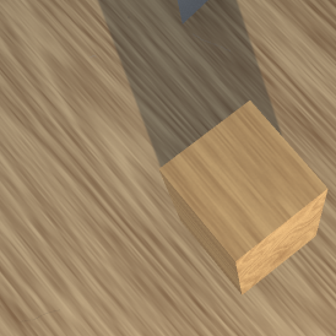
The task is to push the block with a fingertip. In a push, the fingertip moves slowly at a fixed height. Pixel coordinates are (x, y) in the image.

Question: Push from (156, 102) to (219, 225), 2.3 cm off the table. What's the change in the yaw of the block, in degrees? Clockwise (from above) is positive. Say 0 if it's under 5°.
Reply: -63
